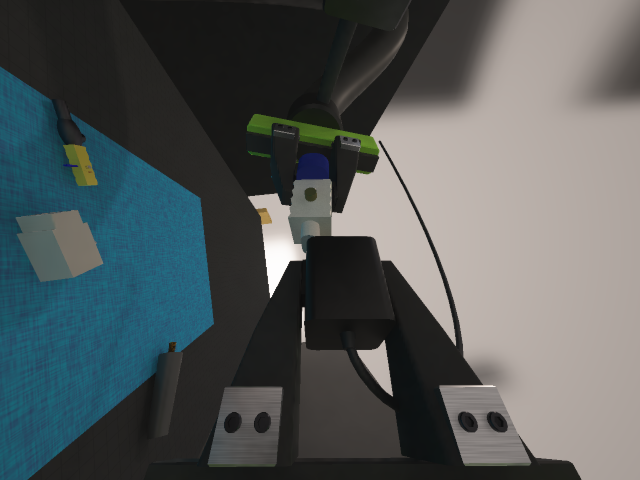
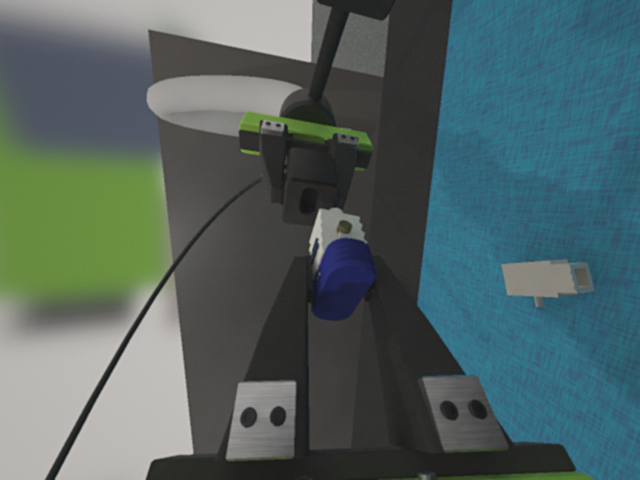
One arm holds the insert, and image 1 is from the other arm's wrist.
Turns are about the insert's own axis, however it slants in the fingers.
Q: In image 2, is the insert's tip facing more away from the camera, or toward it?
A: Away

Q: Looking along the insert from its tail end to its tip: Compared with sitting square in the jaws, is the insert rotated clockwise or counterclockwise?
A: Clockwise

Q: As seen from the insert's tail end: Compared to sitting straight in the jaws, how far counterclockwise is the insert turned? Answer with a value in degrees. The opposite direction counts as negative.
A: -14

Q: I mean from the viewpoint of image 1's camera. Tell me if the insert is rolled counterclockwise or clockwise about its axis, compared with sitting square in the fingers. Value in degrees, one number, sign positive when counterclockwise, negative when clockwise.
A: 14

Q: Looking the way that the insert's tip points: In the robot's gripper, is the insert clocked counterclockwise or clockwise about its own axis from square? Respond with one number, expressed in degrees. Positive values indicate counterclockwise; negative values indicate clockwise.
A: -14
